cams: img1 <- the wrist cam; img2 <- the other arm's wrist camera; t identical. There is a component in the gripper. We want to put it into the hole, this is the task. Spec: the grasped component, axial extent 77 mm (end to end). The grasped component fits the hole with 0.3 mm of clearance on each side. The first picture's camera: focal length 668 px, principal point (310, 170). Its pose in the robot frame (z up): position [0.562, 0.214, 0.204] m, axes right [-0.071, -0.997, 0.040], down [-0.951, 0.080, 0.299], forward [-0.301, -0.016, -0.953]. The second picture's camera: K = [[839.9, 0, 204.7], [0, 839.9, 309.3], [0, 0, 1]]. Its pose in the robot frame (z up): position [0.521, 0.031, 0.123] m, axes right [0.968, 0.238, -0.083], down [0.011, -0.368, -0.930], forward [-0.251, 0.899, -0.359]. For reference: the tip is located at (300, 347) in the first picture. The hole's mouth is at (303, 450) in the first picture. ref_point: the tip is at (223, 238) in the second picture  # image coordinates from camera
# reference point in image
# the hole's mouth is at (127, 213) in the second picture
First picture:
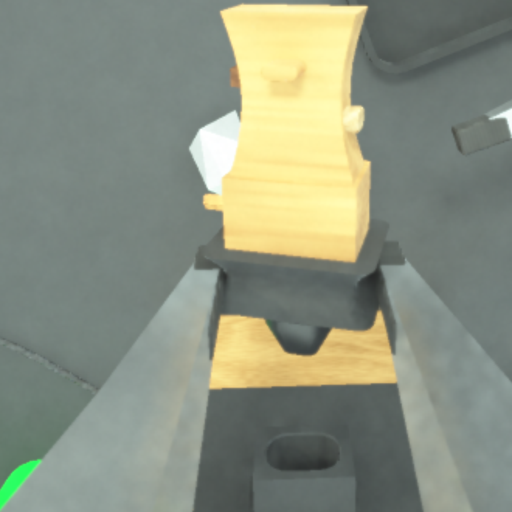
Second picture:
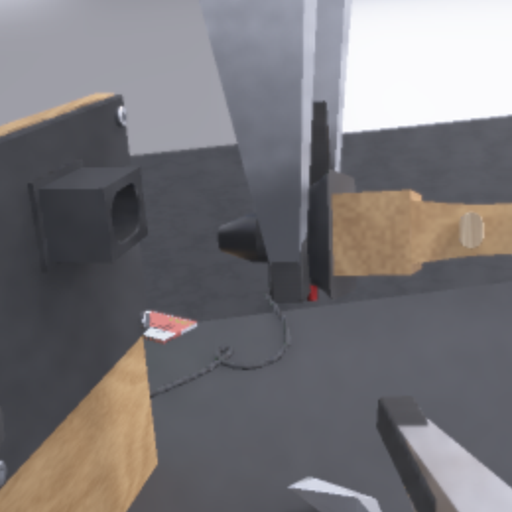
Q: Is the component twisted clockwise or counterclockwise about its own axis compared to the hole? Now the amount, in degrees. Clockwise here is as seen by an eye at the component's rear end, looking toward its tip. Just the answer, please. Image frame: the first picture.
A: clockwise, 16 degrees
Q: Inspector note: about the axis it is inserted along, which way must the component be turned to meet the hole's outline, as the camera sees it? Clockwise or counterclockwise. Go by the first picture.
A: counterclockwise
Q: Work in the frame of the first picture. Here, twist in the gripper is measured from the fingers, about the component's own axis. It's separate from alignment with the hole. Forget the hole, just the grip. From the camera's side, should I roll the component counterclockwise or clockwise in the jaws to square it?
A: counterclockwise
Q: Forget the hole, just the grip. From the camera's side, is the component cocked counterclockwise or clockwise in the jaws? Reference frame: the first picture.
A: clockwise
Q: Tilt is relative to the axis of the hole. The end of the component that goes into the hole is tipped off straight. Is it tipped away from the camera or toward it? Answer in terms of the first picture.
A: away
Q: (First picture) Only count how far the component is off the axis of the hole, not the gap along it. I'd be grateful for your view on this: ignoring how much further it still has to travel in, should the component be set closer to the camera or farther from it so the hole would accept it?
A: closer
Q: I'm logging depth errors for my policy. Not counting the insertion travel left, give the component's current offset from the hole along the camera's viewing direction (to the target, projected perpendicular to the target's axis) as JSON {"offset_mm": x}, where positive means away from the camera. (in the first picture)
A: {"offset_mm": 6.2}
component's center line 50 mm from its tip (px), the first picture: (297, 143)
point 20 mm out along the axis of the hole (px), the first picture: (302, 377)
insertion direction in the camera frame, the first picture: [0.01, 0.95, 0.30]
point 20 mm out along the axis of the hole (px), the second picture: (205, 213)
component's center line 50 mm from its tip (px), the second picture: (443, 231)
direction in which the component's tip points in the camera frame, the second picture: [-0.95, 0.01, 0.32]
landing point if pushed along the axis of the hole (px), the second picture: (130, 237)
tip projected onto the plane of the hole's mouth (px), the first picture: (302, 432)
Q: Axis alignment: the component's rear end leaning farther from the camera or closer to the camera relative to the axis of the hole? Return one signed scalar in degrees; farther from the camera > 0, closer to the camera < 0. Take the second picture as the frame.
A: -1
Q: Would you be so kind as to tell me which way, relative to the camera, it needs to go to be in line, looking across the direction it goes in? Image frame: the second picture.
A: Toward the camera
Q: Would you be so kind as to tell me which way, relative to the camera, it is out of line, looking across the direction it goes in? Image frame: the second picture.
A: Away from the camera
